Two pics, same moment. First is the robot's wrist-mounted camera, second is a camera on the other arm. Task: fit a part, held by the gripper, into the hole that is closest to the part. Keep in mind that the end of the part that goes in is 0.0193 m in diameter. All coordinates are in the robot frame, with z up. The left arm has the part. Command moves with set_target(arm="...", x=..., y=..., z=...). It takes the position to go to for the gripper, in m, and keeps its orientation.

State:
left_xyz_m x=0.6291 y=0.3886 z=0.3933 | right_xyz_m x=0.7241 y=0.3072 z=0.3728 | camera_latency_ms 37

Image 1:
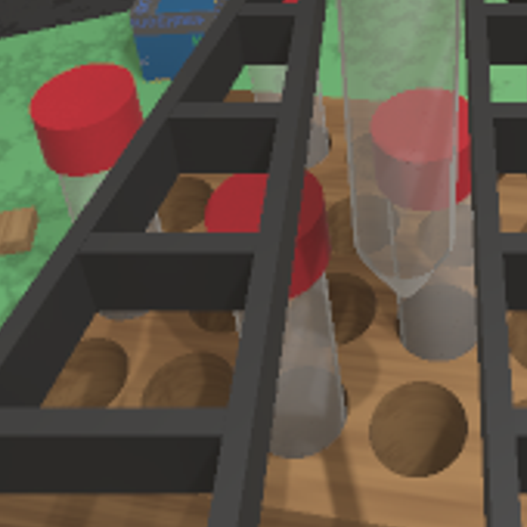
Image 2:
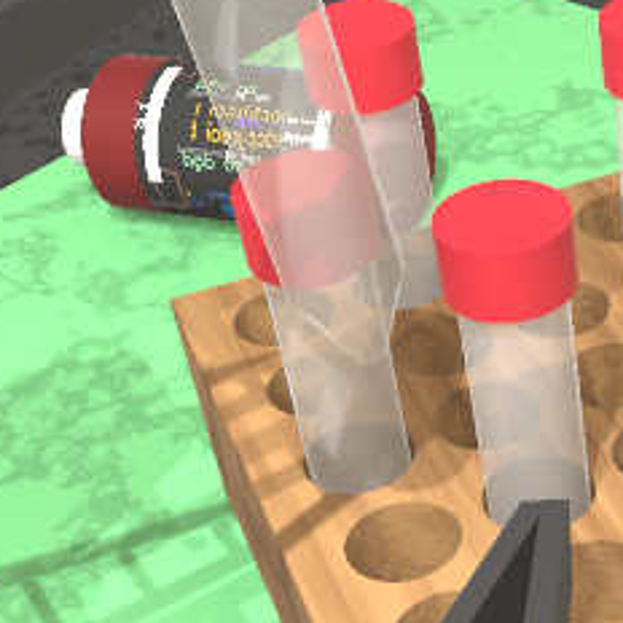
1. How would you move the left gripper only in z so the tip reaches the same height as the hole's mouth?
set_target(arm="left", x=0.6291, y=0.3886, z=0.3514)

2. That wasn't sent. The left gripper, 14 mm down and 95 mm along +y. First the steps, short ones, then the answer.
Now at x=0.6291 y=0.3886 z=0.3933
Move by x=0.0000 y=0.0950 z=-0.0140
x: 0.6291 + 0.0000 = 0.6291
y: 0.3886 + 0.0950 = 0.4836
z: 0.3933 - 0.0140 = 0.3793
Answer: set_target(arm="left", x=0.6291, y=0.4836, z=0.3793)

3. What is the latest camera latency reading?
37 ms
